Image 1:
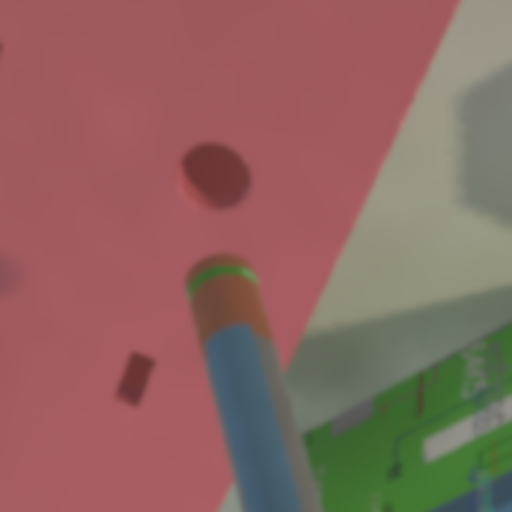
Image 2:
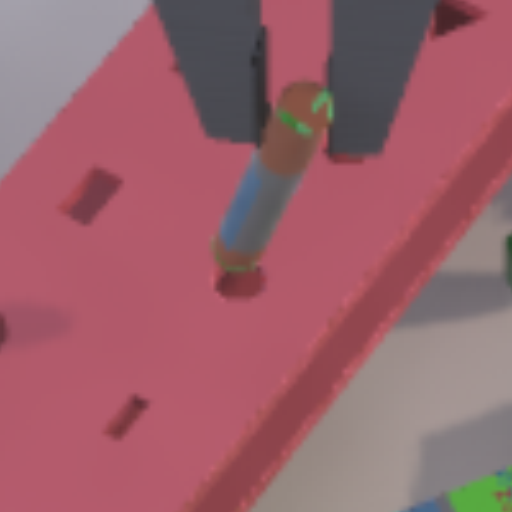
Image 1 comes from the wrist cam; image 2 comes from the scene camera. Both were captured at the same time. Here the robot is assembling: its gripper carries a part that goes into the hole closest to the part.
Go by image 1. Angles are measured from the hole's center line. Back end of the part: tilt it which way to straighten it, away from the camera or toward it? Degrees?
Toward the camera, 10.1°

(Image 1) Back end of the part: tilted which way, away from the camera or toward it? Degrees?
Away from the camera, 10.1°

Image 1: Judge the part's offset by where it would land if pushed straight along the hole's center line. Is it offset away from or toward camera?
Away

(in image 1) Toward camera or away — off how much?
3.3 mm away from the camera.

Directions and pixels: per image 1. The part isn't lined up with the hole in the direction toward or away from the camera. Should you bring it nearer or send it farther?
Nearer

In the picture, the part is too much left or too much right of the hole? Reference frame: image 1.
Too much right

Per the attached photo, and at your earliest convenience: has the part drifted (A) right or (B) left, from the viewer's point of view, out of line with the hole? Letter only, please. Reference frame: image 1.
A

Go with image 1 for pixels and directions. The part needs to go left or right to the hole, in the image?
Left

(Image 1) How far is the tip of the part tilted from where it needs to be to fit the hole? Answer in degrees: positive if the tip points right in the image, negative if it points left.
-18.2°

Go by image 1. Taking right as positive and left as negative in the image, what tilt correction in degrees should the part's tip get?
18.2°

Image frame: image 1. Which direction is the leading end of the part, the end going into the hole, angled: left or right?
left
